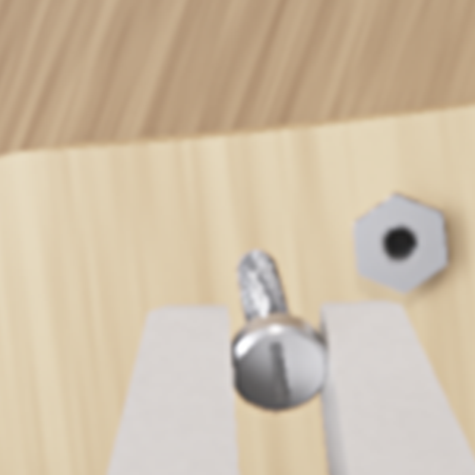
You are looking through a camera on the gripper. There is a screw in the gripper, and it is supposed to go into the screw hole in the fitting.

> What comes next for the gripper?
Tilt the screw's rear end 14 deg left and 9 deg toward the top of the picture, pivoting on its tip. Shift the screw 8.0 mm right and 3.8 mm toward the bottom of the picture. Then guide it straight in.
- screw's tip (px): [256, 267]
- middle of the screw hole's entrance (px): [399, 244]
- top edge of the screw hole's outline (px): [399, 227]
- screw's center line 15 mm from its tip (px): [273, 343]
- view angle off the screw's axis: 19 deg
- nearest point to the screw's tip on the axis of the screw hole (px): [367, 318]
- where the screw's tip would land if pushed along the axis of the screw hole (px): [320, 209]
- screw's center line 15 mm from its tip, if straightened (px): [213, 306]
